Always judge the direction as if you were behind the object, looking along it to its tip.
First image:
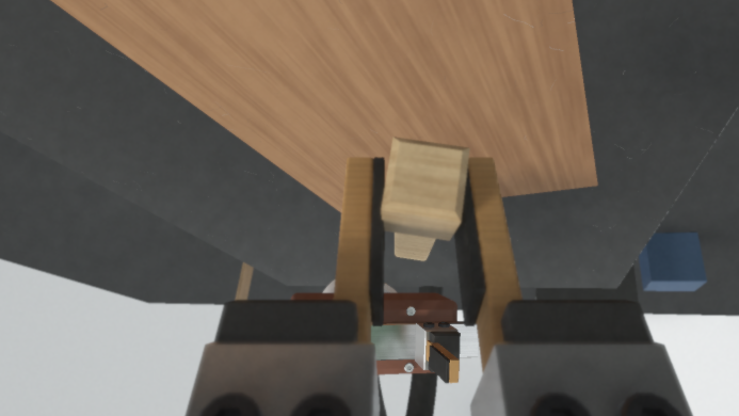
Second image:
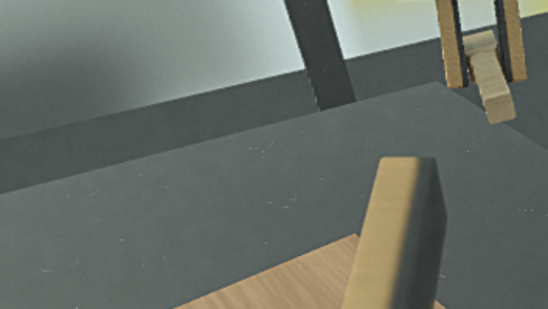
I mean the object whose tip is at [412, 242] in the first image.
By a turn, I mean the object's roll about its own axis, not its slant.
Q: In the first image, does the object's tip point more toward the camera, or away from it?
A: away
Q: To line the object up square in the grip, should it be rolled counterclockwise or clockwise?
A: counterclockwise
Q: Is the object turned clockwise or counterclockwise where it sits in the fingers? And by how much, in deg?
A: 9° clockwise
